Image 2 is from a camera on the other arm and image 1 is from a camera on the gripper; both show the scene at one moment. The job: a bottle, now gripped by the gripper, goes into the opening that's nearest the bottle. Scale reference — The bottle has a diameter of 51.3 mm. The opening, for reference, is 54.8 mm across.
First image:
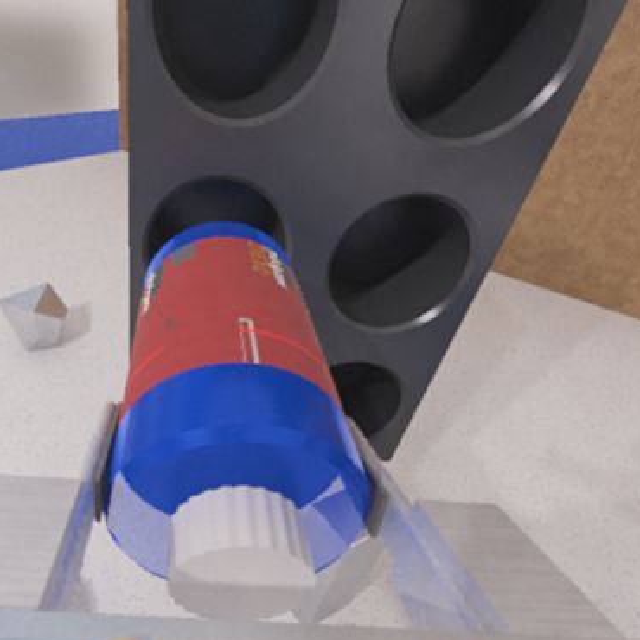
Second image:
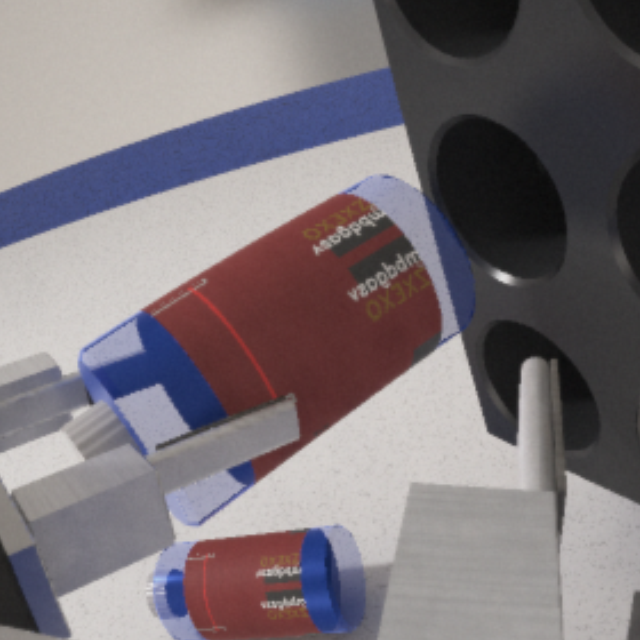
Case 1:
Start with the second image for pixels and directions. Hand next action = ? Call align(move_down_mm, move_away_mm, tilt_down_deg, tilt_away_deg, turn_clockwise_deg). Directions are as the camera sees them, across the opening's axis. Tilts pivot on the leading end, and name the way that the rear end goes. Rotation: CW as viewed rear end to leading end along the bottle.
align(-0.6, -0.3, 0, 0, 0)
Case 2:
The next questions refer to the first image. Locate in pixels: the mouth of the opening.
(216, 255)
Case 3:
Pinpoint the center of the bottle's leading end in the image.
(219, 295)
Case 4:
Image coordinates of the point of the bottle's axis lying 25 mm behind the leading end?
(222, 334)
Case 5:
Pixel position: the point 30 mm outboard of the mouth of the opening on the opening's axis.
(219, 290)
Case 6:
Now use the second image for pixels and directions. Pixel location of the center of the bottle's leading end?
(415, 253)
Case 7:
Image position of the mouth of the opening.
(493, 203)
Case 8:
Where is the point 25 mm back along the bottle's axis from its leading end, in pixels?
(347, 296)
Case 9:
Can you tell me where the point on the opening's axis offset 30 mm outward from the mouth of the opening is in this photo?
(421, 247)
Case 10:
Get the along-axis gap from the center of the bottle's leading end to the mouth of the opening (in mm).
33 mm
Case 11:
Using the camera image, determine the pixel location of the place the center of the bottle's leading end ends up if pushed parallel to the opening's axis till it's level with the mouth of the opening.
(493, 205)
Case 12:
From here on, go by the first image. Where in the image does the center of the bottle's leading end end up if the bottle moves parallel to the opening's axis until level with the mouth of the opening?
(216, 257)
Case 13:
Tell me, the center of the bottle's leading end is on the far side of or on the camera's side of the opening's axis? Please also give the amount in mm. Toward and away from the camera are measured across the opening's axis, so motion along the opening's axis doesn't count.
Far side, 1 mm
